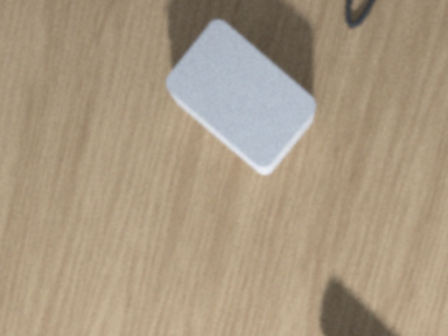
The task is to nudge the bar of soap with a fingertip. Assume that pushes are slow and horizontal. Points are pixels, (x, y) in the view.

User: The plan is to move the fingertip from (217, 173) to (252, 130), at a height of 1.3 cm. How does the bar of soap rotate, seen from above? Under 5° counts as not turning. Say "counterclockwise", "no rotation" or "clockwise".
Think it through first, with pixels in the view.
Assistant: In the view, it goes mostly up.
The center of mass is at (242, 100).
The push's line passes right of the center of mass.
Pushing up, right of the center of mass, turns it counterclockwise.
Answer: counterclockwise
